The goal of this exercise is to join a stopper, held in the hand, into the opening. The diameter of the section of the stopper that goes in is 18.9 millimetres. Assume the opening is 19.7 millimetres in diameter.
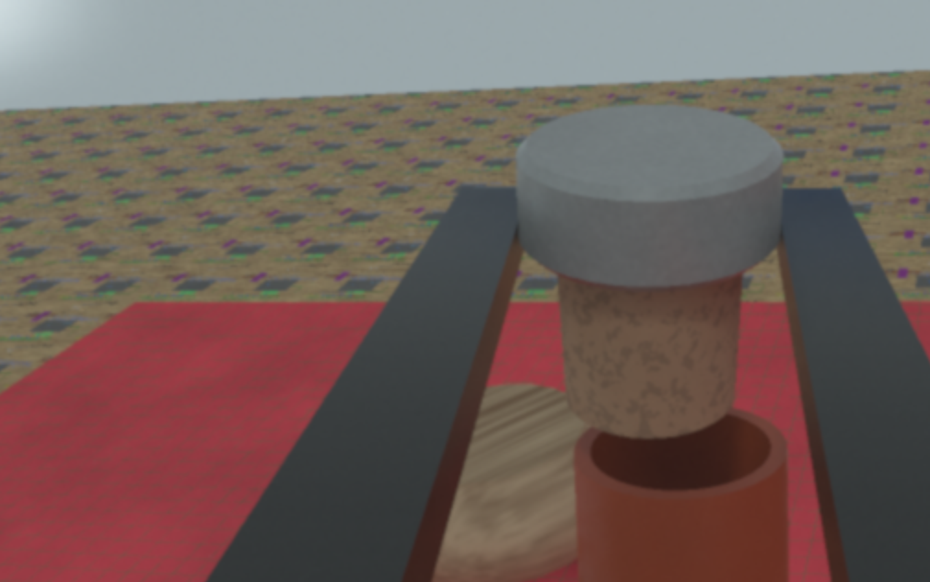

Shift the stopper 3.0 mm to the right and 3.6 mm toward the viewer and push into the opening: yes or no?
No. That move goes the wrong way. Swing the stopper's back end 7 degrees away from the viewer, pivoting on its leading end. Shift the stopper 3.0 mm to the right and 3.6 mm away from the viewer. Then slide it straight in.
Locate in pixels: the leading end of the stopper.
(650, 391)
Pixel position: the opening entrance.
(680, 447)
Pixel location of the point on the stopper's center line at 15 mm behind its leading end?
(650, 259)
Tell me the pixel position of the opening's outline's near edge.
(682, 490)
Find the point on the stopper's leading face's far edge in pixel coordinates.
(650, 350)
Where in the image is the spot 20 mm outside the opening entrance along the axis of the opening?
(675, 270)
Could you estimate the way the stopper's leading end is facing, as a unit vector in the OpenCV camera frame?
[-0.01, 0.96, 0.28]
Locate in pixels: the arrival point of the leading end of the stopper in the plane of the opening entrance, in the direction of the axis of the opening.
(652, 463)
